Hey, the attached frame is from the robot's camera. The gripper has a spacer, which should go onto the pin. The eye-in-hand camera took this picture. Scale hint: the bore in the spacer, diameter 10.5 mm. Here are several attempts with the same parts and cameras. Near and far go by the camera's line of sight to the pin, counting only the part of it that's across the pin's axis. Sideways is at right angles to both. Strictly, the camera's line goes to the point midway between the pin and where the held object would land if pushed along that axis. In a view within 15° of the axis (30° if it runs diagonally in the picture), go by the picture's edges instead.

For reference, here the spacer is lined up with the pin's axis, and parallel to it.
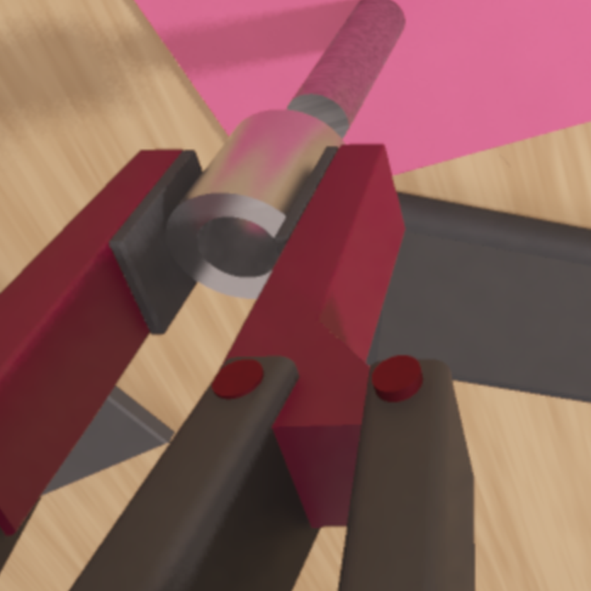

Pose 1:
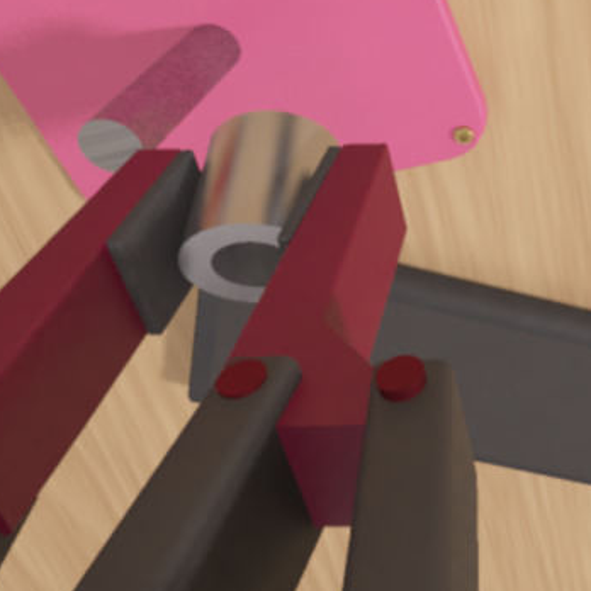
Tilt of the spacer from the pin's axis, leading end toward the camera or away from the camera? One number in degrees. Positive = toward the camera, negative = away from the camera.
6.6
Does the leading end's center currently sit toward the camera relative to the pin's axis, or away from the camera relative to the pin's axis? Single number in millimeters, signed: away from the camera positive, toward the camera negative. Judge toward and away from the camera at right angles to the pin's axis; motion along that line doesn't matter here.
-24
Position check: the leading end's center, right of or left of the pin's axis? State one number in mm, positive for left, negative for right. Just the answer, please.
-18
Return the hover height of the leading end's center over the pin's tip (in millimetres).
8 mm

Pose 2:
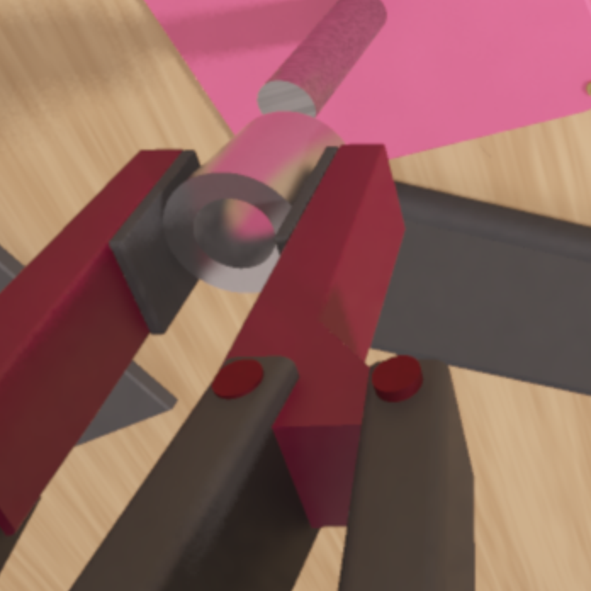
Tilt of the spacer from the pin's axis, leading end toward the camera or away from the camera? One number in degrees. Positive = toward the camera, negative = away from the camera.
-9.1
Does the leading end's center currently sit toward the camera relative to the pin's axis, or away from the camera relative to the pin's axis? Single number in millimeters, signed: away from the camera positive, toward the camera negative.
-7
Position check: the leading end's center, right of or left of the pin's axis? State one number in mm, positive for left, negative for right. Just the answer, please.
-7
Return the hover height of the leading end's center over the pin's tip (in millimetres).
19 mm

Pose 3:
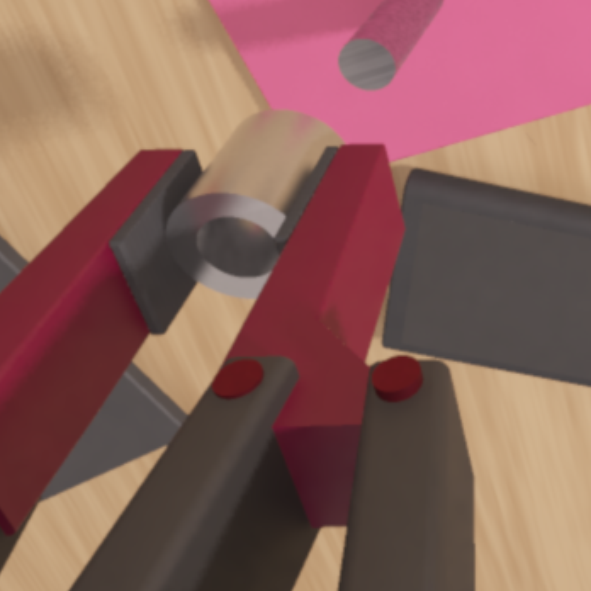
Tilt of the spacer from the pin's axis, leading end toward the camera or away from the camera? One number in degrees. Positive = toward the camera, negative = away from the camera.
3.9
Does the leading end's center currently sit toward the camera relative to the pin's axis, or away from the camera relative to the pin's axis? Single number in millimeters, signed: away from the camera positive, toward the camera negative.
5
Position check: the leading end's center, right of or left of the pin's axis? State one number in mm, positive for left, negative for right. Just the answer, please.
0
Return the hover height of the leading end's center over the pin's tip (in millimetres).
26 mm

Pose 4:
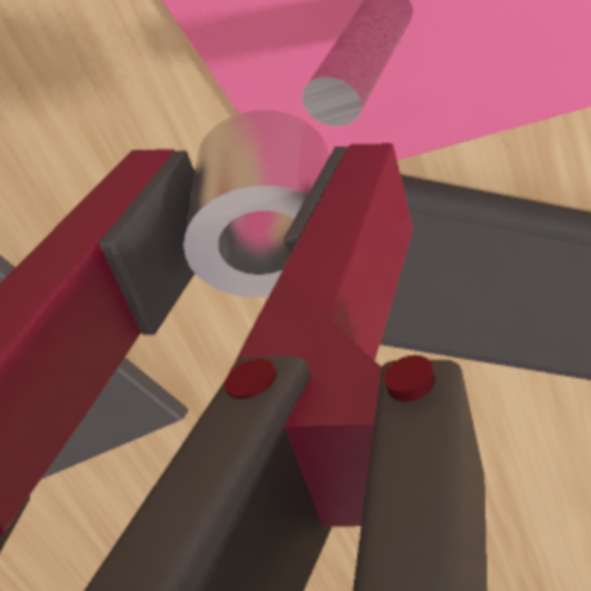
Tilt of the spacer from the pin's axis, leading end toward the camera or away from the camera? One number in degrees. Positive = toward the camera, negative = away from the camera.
-12.9
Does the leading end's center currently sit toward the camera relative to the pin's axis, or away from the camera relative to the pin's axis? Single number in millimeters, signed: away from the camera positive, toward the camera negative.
0
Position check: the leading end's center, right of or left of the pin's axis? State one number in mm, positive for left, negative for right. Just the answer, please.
4
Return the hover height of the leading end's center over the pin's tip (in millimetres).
21 mm

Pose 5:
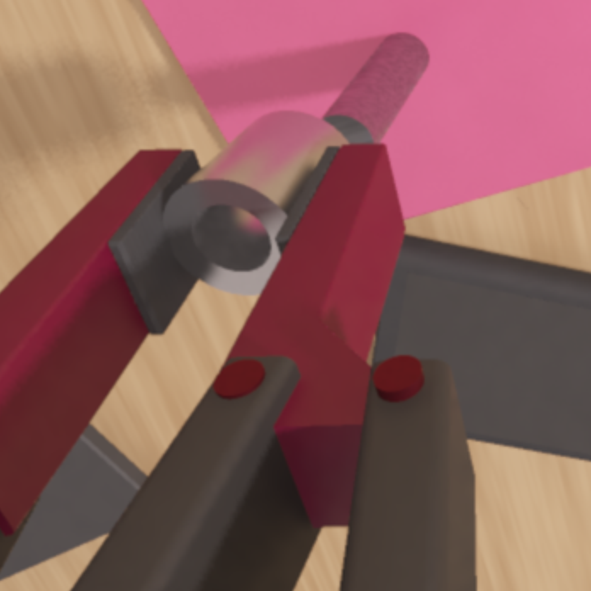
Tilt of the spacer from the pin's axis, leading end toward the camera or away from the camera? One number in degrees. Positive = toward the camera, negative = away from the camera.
2.9
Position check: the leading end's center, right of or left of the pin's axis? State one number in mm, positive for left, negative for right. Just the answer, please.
3
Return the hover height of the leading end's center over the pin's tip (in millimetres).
10 mm

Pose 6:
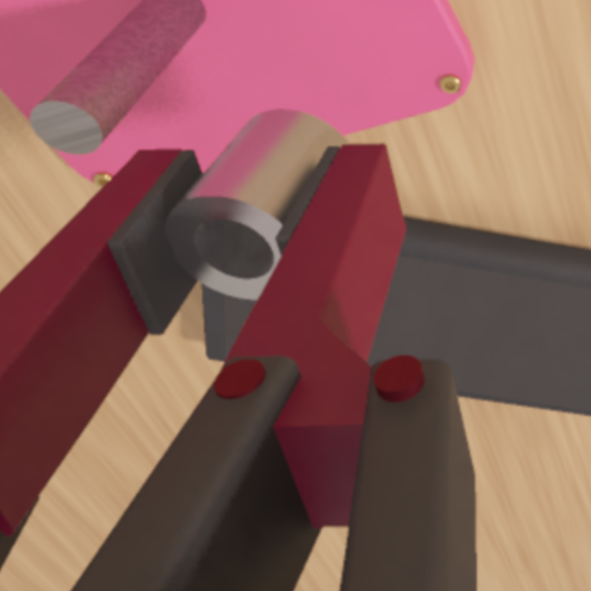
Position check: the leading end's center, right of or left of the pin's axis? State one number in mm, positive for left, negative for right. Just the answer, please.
-28
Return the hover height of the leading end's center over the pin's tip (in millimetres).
2 mm

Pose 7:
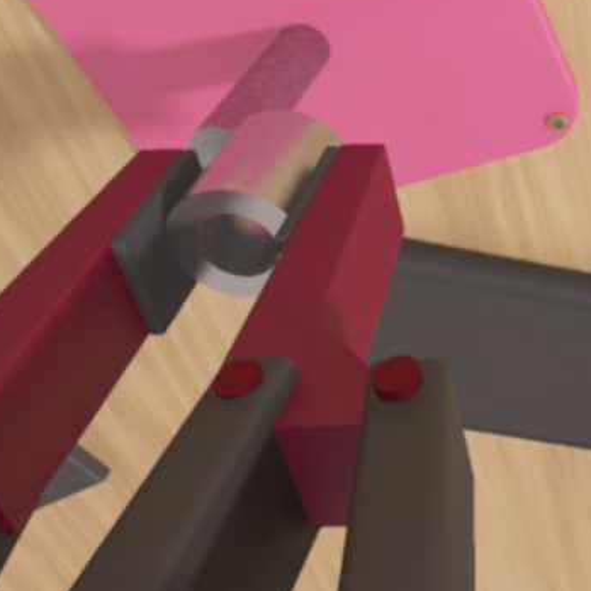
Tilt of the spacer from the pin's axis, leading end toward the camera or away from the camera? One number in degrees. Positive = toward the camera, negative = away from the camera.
0.0
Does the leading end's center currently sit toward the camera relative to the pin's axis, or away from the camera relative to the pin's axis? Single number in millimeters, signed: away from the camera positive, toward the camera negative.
-10
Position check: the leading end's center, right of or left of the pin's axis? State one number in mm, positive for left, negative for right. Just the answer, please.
-9
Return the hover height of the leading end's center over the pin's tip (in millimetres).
4 mm
